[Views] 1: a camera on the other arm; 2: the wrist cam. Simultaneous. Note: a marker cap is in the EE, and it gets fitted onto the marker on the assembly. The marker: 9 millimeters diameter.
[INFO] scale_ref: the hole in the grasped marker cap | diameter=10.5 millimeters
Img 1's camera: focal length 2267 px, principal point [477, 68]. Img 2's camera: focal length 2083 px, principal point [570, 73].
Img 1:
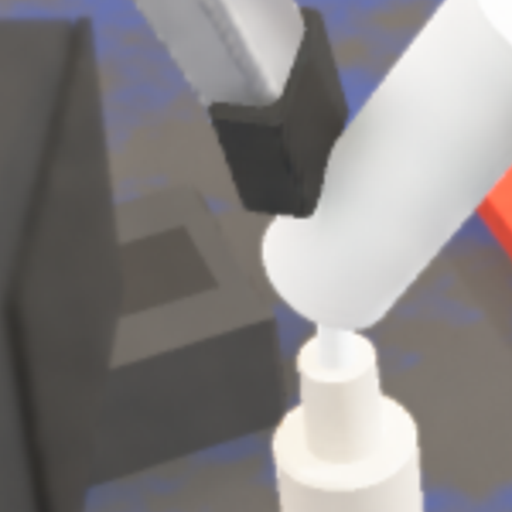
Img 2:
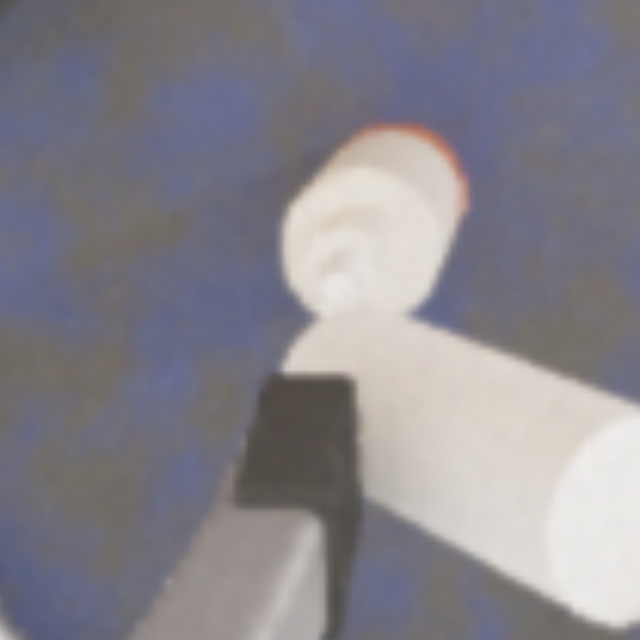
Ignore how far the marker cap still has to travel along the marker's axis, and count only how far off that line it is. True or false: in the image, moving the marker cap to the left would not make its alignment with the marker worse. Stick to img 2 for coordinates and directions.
True
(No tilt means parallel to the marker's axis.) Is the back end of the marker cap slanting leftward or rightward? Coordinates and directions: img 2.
It slants rightward.
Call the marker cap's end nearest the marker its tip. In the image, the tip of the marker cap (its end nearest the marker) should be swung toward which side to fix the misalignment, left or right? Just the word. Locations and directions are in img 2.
right
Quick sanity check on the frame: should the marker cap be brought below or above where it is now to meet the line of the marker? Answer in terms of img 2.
Above
